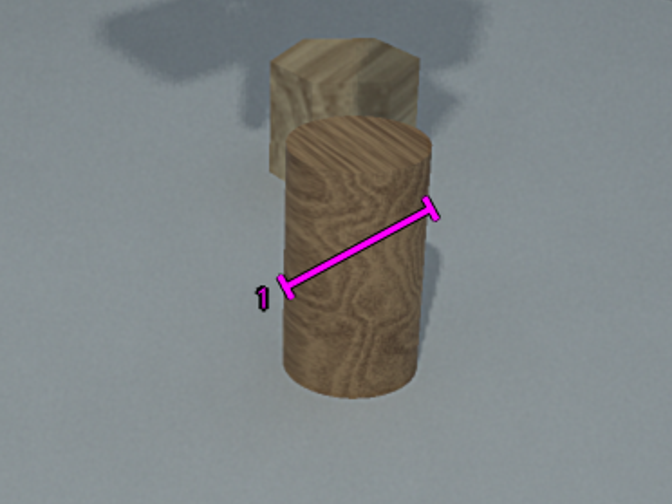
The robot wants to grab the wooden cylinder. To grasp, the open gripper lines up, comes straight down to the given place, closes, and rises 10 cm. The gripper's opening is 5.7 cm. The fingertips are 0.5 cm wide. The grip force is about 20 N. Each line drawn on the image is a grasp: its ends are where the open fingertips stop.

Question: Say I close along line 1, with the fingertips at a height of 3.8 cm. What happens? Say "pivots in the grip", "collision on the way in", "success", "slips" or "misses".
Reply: success
